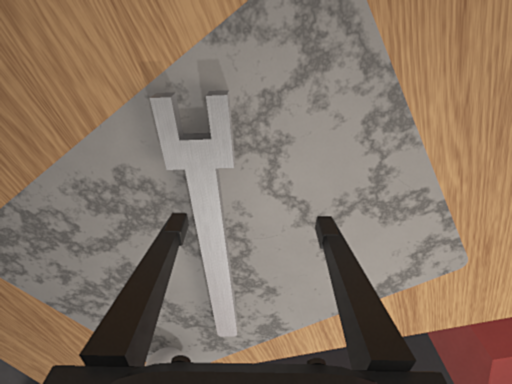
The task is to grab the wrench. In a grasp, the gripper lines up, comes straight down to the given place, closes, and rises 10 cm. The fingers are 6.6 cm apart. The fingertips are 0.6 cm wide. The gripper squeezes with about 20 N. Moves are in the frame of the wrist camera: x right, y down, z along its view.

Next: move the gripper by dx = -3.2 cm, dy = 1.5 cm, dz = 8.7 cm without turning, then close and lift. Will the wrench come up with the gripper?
Yes
